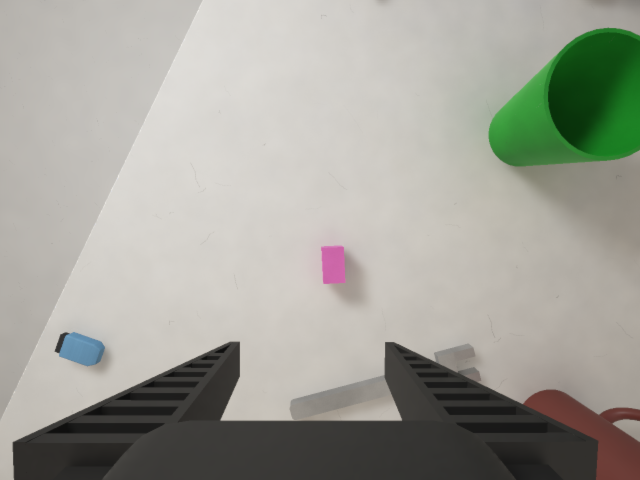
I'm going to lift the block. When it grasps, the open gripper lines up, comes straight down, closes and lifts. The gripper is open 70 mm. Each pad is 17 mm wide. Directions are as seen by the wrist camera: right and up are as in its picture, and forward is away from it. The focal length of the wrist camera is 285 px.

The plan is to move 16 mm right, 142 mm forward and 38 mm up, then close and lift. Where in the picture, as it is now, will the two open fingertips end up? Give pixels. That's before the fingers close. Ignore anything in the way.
[297, 259] and [368, 260]

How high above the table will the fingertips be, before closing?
7 mm

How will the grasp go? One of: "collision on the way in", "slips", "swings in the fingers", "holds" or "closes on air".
holds

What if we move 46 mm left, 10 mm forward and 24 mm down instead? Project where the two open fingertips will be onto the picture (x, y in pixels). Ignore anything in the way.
[155, 397] and [291, 397]

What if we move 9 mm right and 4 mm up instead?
[258, 351] and [403, 351]

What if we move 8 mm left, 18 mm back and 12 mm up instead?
[209, 347] and [375, 348]

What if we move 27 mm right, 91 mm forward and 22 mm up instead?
[304, 284] and [392, 285]
